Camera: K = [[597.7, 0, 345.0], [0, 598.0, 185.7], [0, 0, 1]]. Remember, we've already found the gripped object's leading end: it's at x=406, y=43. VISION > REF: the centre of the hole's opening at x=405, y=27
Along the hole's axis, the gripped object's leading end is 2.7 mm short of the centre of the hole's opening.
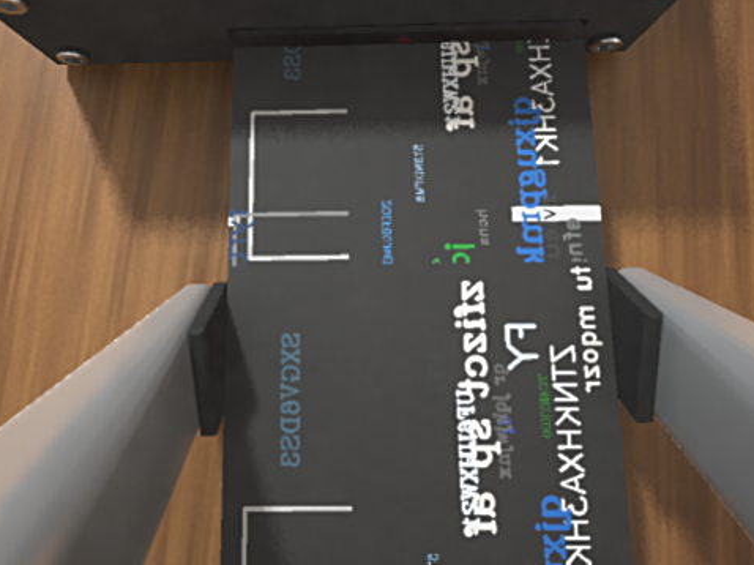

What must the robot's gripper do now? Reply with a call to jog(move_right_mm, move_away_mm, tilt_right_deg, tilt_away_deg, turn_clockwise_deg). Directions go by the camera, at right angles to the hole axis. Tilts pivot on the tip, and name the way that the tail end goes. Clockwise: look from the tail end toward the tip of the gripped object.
jog(-0.1, 0.0, 0, 0, 0)
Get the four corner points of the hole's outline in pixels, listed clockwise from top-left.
x=237, y=30, x=577, y=21, x=574, y=25, x=239, y=34
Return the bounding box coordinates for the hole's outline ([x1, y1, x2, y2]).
[237, 21, 577, 34]
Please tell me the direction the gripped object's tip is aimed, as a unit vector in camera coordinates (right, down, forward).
[-0.01, -0.98, 0.19]
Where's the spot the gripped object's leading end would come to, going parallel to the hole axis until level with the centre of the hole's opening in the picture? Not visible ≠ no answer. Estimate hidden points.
x=406, y=27
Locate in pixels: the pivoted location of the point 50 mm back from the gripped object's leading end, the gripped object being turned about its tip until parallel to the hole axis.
x=418, y=380
